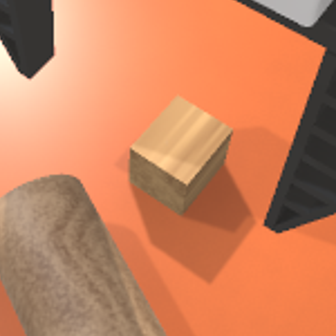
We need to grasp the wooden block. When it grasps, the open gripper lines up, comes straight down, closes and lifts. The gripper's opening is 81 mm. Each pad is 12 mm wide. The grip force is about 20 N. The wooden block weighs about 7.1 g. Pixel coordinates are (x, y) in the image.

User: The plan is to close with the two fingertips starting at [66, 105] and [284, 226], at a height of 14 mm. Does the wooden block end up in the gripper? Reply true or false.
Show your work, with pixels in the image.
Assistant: Way in: clear.
The fingers overlap it by 7 mm from their tips.
Width at the pads: 21 mm
Once gripped, the pads press on it head-on.
Weight: about 7.1 g
Center of mass: [179, 155], 6 mm horizontally from the middle of where it's gripped
The pads can hold that.
Answer: true
